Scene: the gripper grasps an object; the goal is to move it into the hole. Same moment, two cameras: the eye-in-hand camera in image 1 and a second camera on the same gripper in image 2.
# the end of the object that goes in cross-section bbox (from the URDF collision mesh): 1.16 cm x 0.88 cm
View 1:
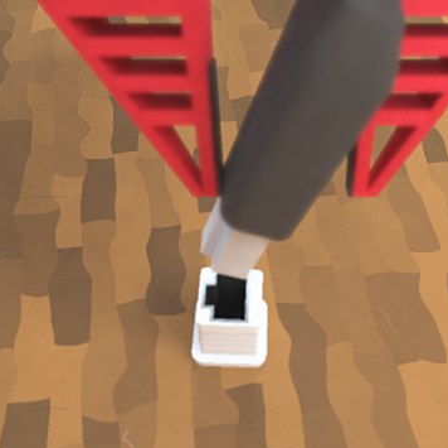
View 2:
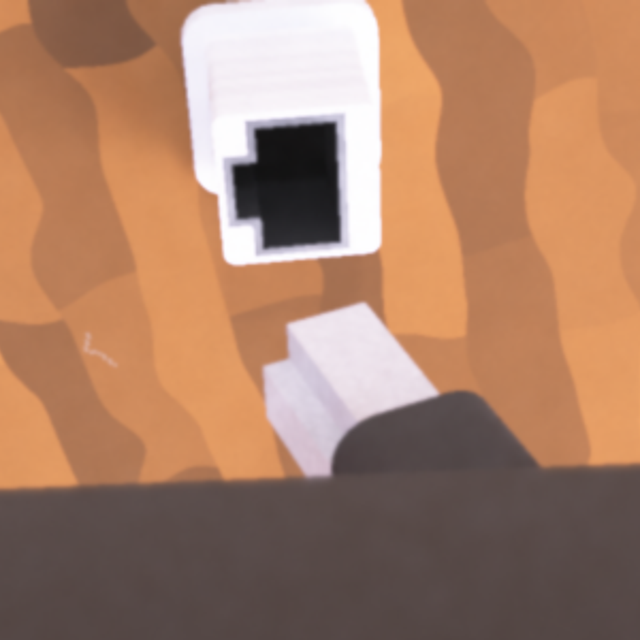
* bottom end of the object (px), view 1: [229, 250]
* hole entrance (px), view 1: [230, 296]
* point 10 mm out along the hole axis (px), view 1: [230, 271]
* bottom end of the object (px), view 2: [327, 371]
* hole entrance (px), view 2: [298, 186]
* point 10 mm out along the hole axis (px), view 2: [309, 246]
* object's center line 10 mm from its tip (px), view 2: [380, 442]
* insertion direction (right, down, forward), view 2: [-0.10, -0.65, 0.75]
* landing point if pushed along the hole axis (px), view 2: [301, 222]
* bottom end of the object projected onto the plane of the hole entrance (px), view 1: [230, 310]

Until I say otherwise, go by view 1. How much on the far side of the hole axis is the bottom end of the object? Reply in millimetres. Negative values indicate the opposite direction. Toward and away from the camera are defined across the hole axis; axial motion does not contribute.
-3.7

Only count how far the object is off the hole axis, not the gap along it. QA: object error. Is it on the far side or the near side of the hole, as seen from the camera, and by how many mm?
Near side, 3.7 mm

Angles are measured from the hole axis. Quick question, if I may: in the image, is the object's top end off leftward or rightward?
It is off 18° rightward.

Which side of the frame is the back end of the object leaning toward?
Right

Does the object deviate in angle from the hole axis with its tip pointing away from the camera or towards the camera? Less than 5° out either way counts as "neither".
neither

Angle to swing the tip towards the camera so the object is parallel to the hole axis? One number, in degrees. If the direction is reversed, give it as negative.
1
